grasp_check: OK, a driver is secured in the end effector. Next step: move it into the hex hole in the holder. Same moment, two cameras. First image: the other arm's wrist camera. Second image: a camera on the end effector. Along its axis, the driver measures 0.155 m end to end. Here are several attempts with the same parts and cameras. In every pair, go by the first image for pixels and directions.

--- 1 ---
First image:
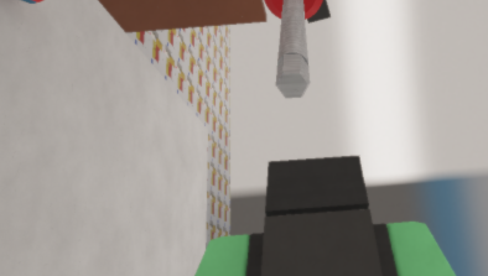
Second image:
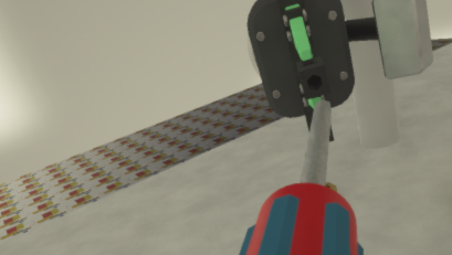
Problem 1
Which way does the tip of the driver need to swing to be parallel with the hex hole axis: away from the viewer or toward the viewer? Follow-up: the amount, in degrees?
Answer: away, 9 degrees

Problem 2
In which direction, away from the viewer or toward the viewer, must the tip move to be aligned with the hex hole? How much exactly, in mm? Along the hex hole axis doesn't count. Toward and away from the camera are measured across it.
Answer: toward, 0.1 mm
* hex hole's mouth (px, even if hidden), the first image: (316, 189)
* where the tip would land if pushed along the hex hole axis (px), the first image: (293, 190)
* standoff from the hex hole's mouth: 29.6 mm

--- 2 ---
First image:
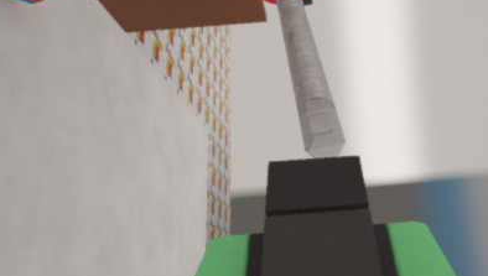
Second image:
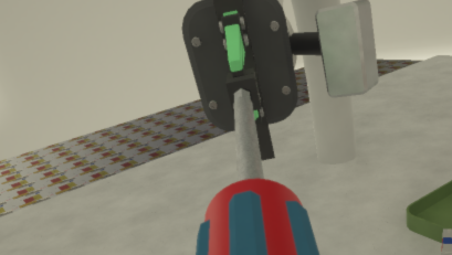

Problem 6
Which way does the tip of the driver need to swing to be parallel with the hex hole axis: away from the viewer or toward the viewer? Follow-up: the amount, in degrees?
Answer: toward, 1 degree

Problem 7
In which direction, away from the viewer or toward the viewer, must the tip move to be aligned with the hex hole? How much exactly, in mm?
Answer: toward, 0.2 mm
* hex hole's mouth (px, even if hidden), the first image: (316, 189)
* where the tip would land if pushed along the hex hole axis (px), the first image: (329, 188)
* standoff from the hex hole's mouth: 9.4 mm

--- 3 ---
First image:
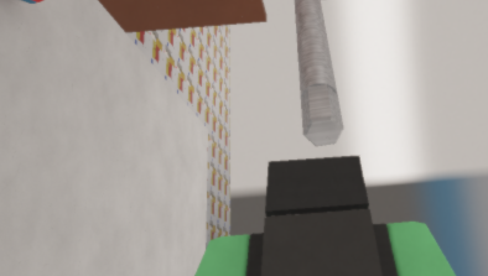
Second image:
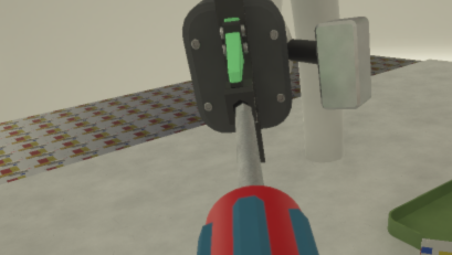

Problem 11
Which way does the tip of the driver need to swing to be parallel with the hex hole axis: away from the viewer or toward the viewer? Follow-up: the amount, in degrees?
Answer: toward, 2 degrees

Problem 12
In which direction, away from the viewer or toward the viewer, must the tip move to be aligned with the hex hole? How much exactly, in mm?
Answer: away, 1.3 mm
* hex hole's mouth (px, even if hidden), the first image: (316, 189)
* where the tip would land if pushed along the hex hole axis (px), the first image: (328, 181)
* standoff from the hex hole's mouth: 11.5 mm

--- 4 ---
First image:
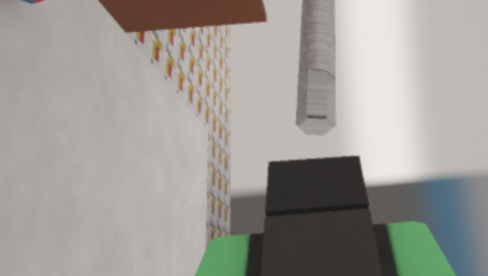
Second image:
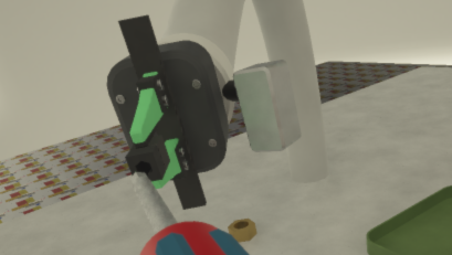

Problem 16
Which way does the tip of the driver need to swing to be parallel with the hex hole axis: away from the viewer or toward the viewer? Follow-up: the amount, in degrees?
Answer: toward, 21 degrees

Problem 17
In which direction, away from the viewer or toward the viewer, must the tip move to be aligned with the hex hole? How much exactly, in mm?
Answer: away, 1.2 mm
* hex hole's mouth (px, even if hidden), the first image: (316, 189)
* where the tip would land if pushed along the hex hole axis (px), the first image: (319, 183)
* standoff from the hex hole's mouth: 13.6 mm

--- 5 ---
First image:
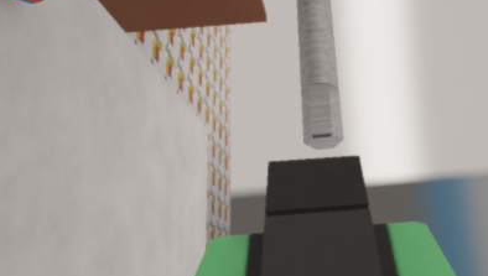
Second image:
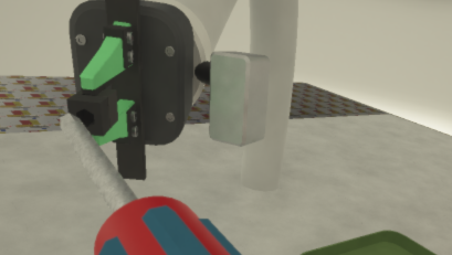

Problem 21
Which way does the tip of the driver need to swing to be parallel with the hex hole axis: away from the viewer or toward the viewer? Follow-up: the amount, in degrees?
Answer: toward, 29 degrees

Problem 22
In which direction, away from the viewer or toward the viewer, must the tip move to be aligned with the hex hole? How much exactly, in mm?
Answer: toward, 1.4 mm
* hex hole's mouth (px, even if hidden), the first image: (316, 189)
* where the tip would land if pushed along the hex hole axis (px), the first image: (328, 195)
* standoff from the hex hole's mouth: 12.2 mm

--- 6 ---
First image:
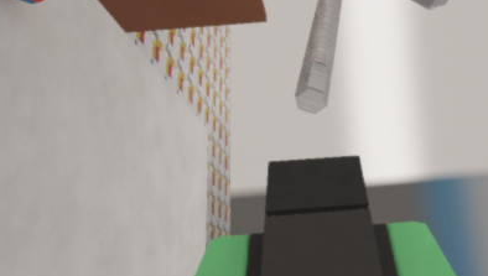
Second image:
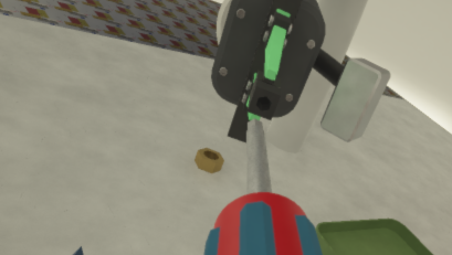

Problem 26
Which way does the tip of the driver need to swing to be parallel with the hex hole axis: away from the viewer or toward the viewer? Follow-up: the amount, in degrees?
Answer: toward, 1 degree

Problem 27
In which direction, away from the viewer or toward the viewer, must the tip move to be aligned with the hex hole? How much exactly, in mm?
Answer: toward, 2.8 mm
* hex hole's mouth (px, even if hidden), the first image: (316, 189)
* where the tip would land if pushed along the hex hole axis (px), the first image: (317, 203)
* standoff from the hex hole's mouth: 27.6 mm
